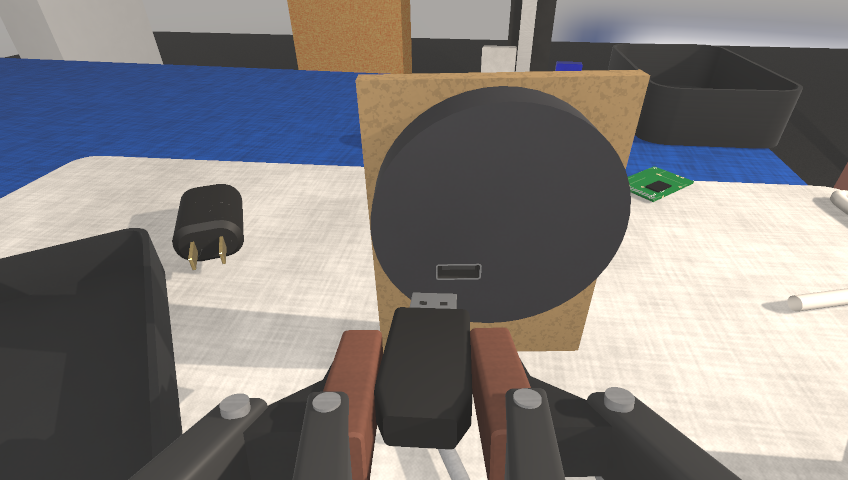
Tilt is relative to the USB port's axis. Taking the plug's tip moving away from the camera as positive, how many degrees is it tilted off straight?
13°
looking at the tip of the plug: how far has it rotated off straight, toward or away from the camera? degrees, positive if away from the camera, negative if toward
+13°
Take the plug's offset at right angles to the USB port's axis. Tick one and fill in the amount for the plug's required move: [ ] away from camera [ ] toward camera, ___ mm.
Toward camera, 0.7 mm
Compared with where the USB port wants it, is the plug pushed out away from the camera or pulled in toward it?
Pushed out
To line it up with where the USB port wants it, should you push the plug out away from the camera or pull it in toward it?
Pull in
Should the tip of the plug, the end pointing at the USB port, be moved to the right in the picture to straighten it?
No
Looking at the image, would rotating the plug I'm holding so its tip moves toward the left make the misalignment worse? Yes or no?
No
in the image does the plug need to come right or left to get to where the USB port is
right
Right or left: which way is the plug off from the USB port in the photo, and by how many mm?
Left, 7.4 mm
